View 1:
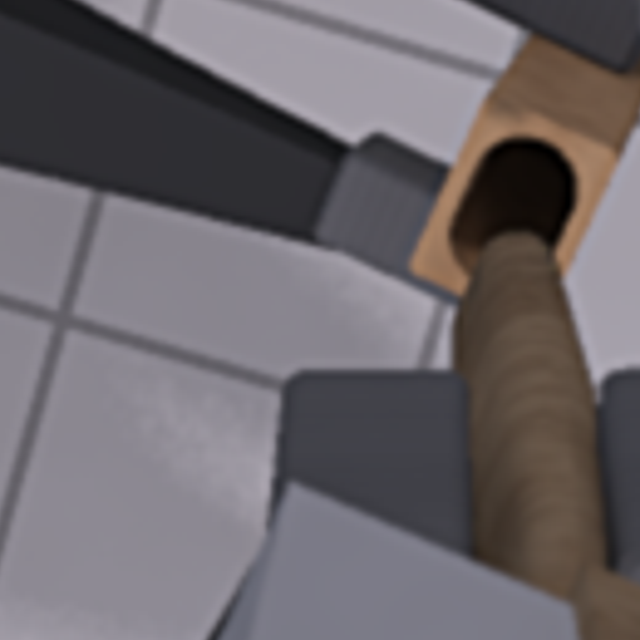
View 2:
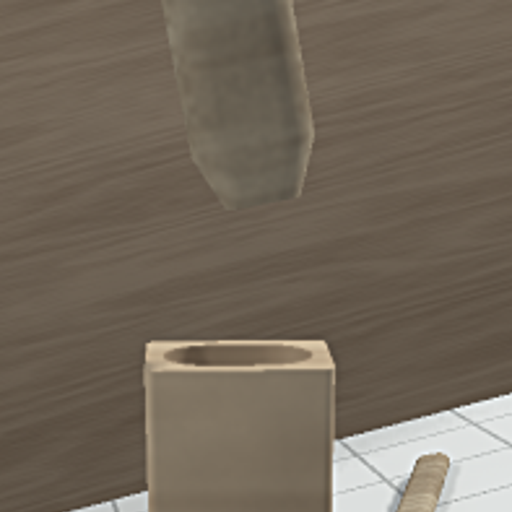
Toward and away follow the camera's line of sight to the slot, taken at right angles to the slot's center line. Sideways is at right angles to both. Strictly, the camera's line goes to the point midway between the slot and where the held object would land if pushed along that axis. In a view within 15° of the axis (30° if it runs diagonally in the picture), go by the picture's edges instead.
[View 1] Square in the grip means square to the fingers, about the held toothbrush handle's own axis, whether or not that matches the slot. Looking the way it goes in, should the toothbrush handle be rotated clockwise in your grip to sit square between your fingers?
No
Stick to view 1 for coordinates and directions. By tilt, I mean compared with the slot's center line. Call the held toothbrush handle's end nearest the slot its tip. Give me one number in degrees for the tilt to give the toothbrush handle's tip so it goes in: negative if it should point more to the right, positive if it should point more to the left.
-5°
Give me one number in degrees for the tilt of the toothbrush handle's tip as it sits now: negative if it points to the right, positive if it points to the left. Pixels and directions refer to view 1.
+5°
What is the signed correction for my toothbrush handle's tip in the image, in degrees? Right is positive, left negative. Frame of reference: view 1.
5°
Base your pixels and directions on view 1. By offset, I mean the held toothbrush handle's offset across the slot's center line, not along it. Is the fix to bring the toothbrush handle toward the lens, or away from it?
Toward the lens, 2 mm.
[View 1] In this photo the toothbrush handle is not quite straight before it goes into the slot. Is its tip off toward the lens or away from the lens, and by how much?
Away from the lens, 11°
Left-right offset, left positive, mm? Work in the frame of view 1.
-2 mm
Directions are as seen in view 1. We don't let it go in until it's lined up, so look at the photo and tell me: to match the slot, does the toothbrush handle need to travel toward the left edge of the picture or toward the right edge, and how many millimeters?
Toward the left edge, 2 mm
